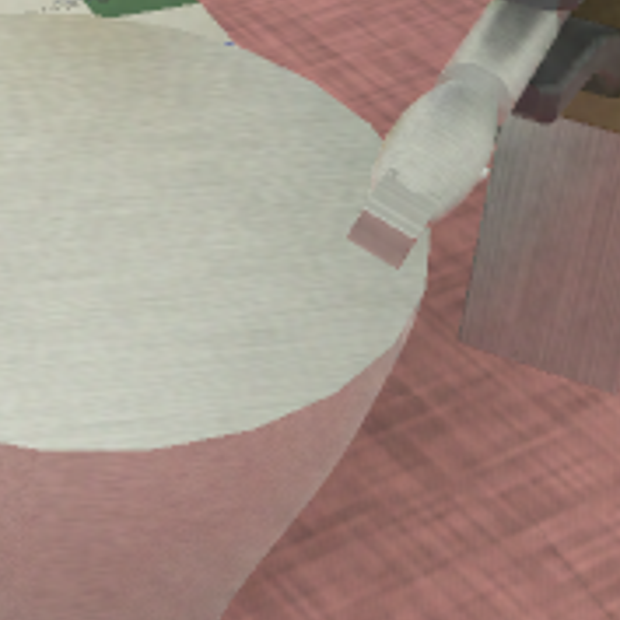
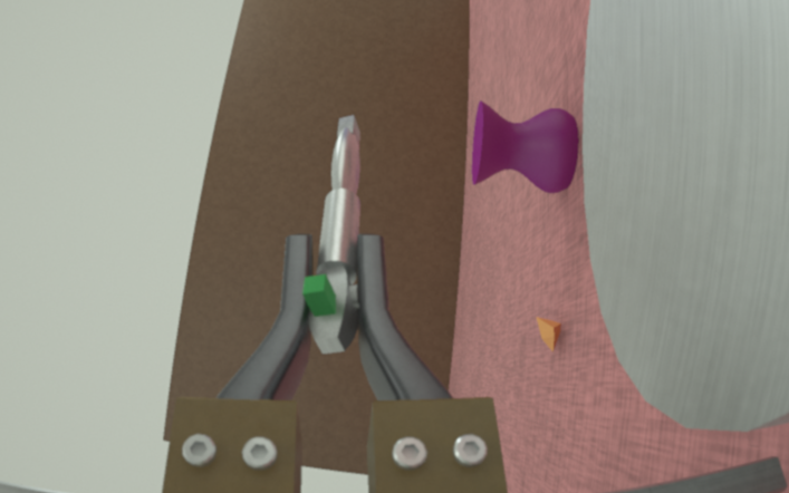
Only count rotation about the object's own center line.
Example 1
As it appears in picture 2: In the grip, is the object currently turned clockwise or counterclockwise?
counterclockwise
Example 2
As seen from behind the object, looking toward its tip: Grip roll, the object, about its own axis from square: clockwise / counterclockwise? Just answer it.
counterclockwise
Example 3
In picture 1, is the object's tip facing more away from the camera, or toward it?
toward
